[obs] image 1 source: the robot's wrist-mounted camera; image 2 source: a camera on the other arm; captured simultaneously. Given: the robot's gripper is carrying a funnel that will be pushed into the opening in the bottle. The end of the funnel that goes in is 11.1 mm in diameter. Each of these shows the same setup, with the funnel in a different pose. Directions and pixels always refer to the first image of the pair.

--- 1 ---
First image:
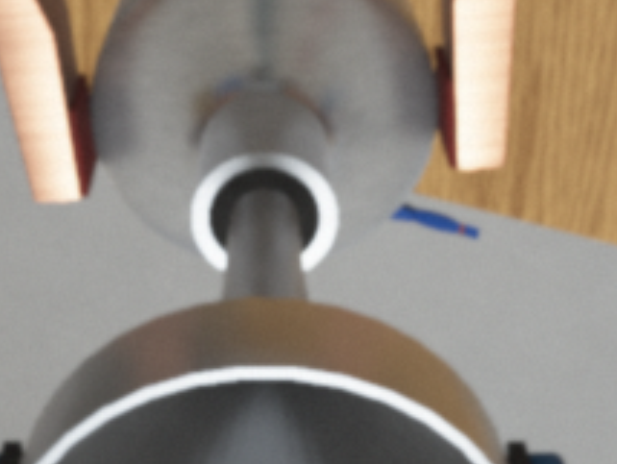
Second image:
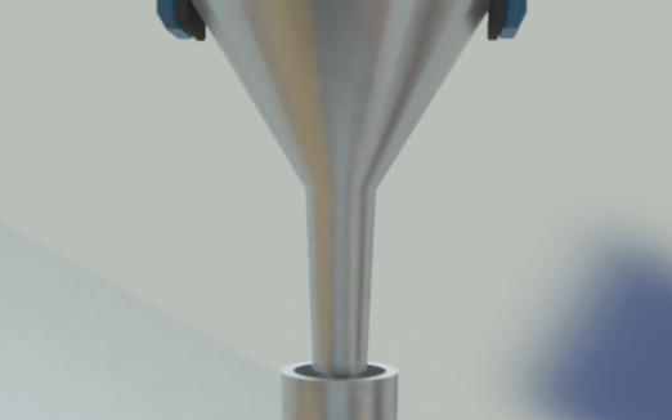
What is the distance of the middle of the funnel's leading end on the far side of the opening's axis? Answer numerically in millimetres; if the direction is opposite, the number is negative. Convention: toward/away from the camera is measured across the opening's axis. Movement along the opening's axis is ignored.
0.0

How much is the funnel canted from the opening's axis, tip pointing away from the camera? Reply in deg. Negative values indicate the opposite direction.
0

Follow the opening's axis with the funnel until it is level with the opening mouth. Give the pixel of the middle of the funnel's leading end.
(264, 218)

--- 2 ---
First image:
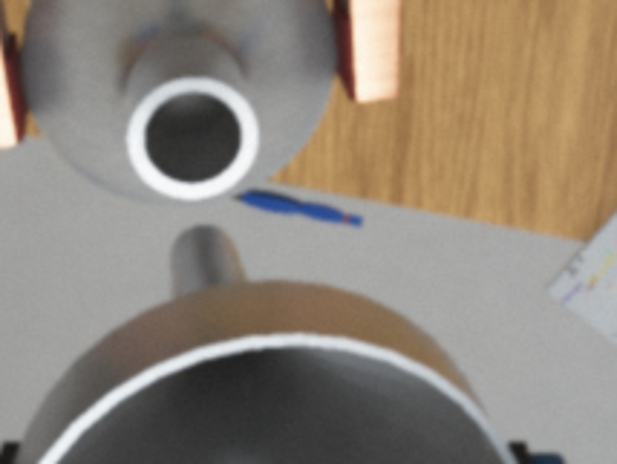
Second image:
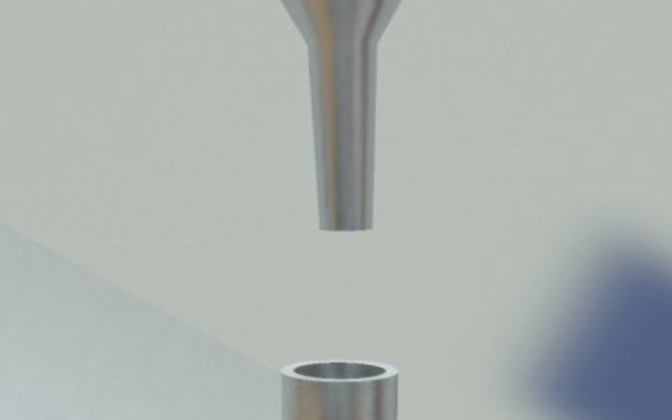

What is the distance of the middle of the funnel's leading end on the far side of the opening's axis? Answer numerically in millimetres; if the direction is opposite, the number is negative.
7.4

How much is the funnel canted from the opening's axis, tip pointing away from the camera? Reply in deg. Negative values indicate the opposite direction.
4

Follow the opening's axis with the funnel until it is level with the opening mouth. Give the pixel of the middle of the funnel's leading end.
(192, 184)

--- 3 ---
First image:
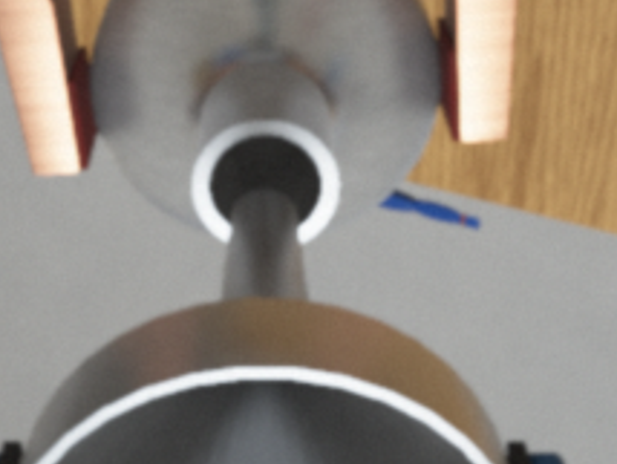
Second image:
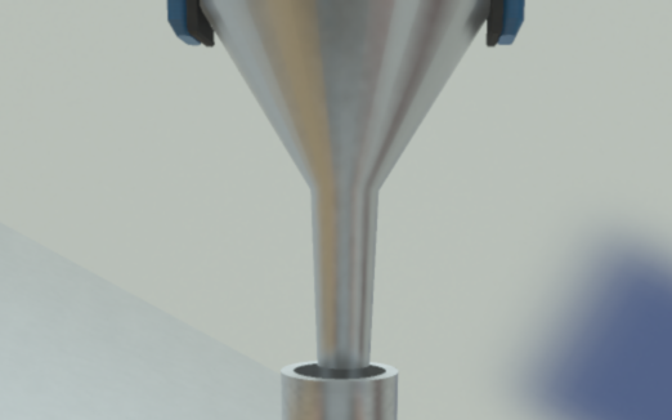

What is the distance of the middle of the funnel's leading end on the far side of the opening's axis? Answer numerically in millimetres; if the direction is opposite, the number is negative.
4.6

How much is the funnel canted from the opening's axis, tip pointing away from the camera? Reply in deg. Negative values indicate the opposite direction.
0

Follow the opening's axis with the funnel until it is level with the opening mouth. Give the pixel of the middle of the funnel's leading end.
(264, 218)

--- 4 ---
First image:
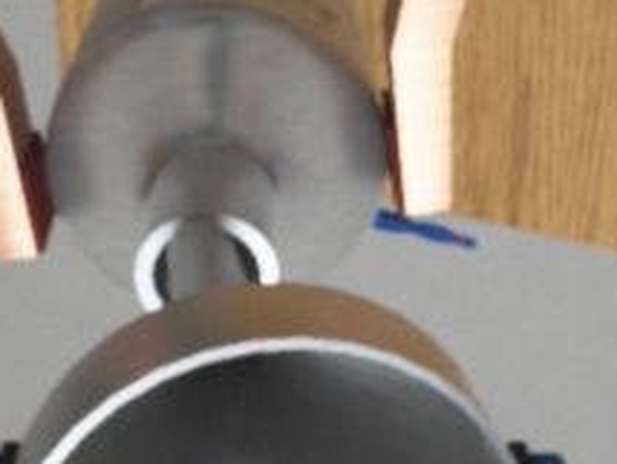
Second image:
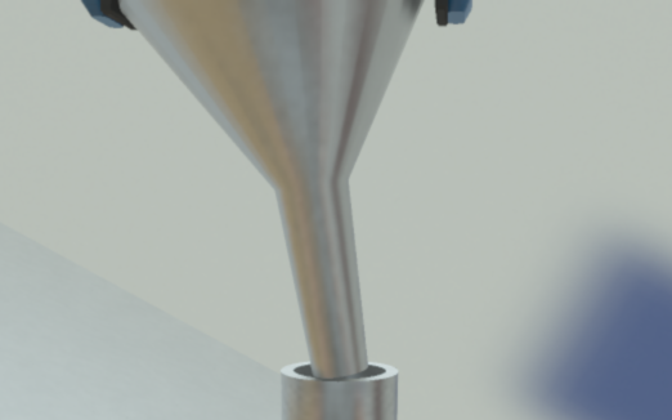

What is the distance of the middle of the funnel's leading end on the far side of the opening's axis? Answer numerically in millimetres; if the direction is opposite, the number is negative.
-4.3

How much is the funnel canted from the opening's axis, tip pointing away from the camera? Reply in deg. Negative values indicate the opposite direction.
6

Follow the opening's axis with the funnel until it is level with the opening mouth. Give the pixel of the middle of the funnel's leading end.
(200, 247)
